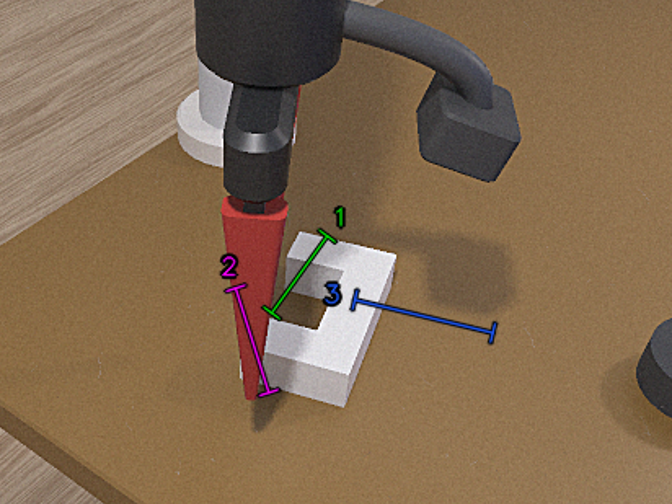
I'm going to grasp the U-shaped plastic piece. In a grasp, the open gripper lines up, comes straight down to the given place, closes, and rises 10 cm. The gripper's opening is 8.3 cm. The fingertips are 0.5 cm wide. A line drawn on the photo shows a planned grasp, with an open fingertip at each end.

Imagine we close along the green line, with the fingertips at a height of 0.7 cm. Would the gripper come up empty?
No
